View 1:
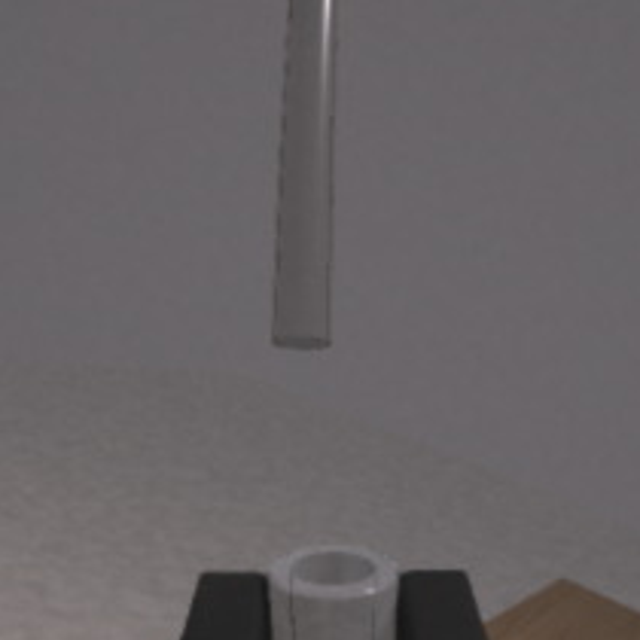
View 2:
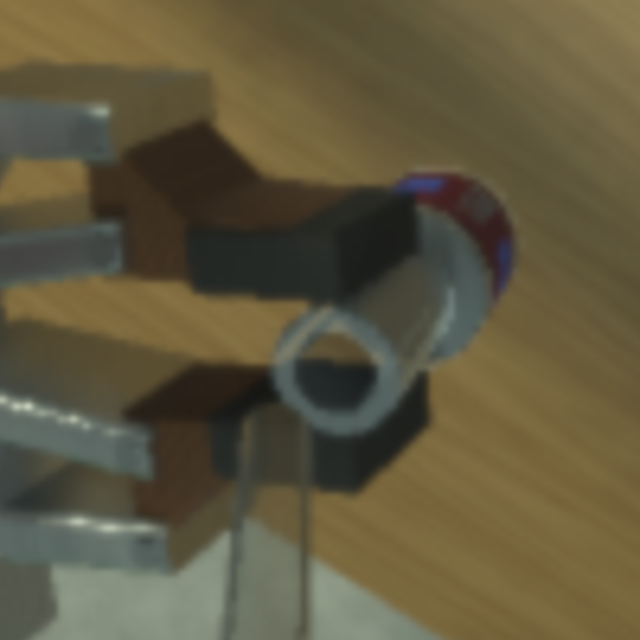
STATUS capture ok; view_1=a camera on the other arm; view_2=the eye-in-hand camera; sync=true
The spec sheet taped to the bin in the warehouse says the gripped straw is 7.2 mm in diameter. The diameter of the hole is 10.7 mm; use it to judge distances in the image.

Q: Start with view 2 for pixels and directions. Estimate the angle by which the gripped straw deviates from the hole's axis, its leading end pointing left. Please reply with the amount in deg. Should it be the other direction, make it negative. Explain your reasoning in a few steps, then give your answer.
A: Leading end at (277, 434)
30 mm back along its center line: (269, 577)
If it were straight, that would be at (166, 568)
The difference has a component of 98.9 px right
At about 11.11 px/mm, that's 98.9 / 11.11 = 8.9 mm
Its tail end leans asin(8.9 / 30) = 17° that way, so its leading end points left
Final answer: 17
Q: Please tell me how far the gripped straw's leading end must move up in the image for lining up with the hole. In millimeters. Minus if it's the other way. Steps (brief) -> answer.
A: Leading end at (277, 434), hole at (335, 373)
Gap along the axis ≈ 27.4 mm
Pushed straight in, it lands at (349, 347)
Its miss has a component of 27.6 px up in the image
Scale that way ≈ 7.74 px/mm
Offset = 27.6 / 7.74 = 3.6 mm
Final answer: -3.6
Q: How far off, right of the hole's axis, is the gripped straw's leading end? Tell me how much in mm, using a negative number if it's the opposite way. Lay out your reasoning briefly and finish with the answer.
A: Leading end at (277, 434), hole at (335, 373)
Gap along the axis ≈ 27.4 mm
Pushed straight in, it lands at (349, 347)
Its miss has a component of 14.2 px right
Scale that way ≈ 8.04 px/mm
Offset = 14.2 / 8.04 = 1.8 mm
Final answer: 1.8
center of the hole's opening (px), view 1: (332, 567)
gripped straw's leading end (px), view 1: (301, 343)
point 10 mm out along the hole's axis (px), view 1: (331, 490)
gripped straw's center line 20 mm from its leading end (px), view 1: (306, 189)
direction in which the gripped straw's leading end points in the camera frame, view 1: [-0.02, 1.00, -0.06]
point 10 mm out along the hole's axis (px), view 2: (310, 403)
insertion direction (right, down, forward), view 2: [0.33, -0.43, 0.84]
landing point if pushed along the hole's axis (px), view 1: (306, 561)
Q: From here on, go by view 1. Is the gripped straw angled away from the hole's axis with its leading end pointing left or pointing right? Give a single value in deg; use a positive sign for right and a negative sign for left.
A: -2
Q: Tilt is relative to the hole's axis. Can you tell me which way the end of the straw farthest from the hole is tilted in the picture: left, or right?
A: Right
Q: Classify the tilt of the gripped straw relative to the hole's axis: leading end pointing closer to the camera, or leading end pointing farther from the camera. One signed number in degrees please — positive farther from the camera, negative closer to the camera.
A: -17
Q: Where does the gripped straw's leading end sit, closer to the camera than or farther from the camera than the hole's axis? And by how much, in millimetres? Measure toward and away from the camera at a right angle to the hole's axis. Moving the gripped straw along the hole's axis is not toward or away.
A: 2.2 mm farther
